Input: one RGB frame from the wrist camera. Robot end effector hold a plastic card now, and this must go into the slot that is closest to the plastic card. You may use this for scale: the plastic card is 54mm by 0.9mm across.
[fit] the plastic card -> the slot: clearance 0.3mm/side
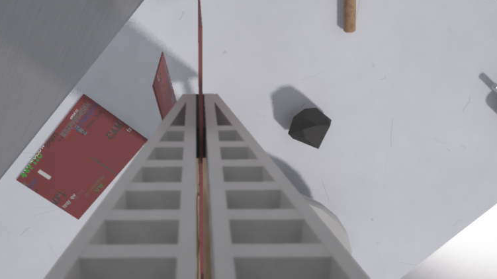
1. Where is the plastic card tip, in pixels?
(200, 234)
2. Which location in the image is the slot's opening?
(199, 233)
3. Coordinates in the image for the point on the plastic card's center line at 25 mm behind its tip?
(200, 177)
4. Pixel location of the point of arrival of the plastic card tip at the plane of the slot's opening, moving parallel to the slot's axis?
(201, 235)
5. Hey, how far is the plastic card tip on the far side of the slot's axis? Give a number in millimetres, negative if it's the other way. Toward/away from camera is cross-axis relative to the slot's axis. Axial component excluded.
-1.3
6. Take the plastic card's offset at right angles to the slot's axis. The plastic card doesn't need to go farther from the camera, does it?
Yes, it does.
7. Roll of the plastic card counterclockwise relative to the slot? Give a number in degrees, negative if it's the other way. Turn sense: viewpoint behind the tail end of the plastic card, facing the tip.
0
